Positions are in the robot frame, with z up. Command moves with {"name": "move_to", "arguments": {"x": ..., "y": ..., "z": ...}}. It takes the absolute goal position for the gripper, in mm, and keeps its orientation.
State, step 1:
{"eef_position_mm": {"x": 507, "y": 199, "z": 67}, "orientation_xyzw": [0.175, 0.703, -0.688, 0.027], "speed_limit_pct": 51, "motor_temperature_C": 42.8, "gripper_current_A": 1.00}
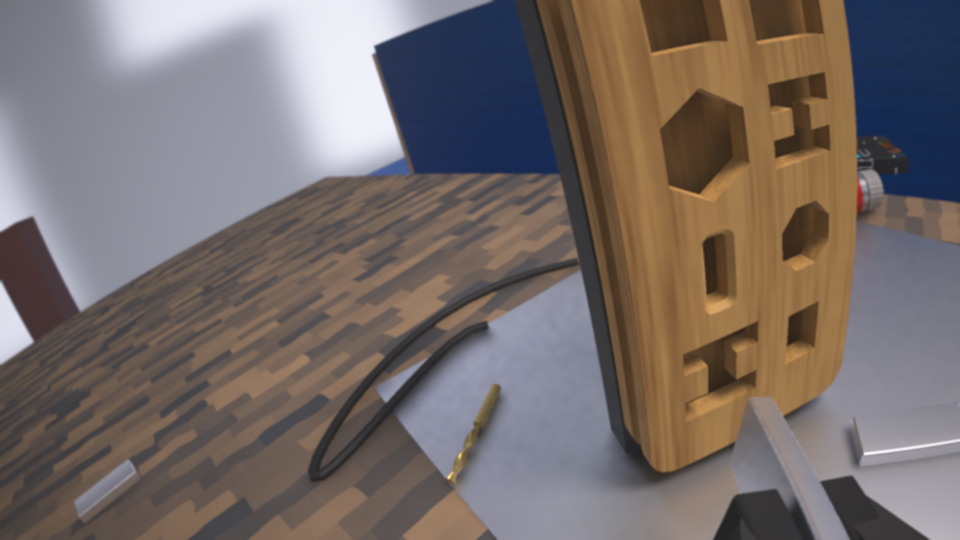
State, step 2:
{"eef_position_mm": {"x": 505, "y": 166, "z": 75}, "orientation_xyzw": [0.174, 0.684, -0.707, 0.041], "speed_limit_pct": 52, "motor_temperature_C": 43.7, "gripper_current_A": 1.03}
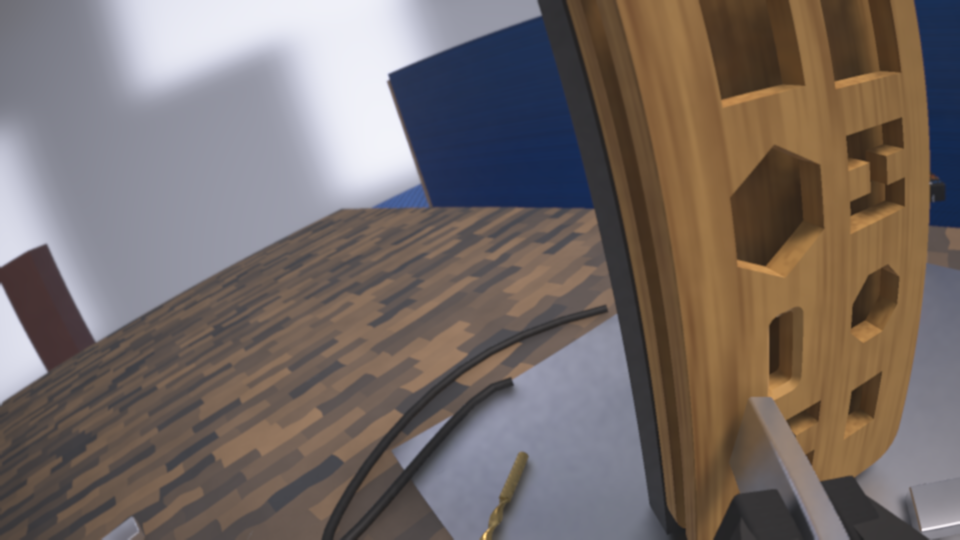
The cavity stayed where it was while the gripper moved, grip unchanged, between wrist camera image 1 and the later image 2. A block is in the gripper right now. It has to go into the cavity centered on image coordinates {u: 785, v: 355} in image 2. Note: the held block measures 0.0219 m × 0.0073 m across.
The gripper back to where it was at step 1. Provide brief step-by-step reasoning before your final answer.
Now at {"x": 505, "y": 166, "z": 75}
Move by {"x": 2, "y": 33, "z": -8}
x: 505 + 2 = 507
y: 166 + 33 = 199
z: 75 - 8 = 67
So: {"name": "move_to", "arguments": {"x": 507, "y": 199, "z": 67}}

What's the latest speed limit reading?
52%
